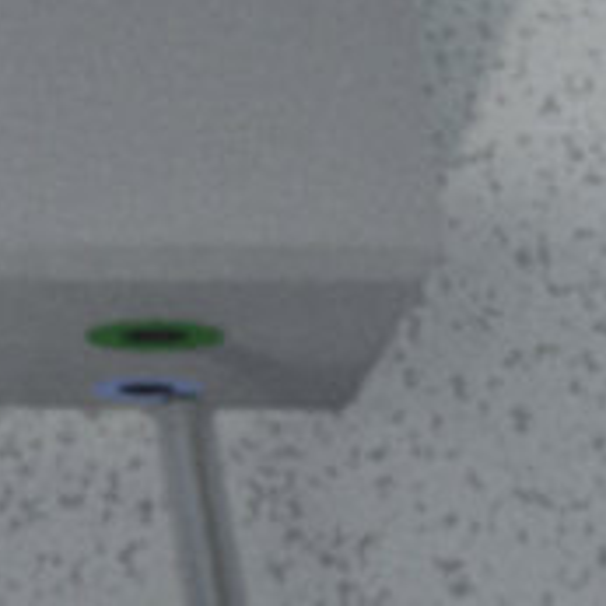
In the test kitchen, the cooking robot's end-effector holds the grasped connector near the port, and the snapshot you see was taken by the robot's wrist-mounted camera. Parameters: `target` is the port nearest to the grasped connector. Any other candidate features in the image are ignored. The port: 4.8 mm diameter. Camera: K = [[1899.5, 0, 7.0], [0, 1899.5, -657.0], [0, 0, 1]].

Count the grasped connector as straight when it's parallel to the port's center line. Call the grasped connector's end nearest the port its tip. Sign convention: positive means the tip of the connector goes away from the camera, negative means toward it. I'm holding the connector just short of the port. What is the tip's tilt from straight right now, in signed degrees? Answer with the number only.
8
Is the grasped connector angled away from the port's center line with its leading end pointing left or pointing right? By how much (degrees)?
Left, 8 degrees
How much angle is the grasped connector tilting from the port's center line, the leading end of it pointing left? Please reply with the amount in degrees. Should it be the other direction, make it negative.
8
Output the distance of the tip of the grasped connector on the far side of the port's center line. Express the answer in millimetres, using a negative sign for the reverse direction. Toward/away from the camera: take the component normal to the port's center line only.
-1.5
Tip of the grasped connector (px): (179, 400)
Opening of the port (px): (155, 335)
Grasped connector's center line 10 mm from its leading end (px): (209, 568)
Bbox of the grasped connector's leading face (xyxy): [159, 392, 199, 408]
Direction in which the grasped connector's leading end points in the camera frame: [-0.12, -0.67, 0.73]
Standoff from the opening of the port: 4.2 mm
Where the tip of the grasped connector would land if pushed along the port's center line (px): (176, 331)
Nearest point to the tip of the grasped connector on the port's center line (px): (157, 404)
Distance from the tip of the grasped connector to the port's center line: 2.1 mm
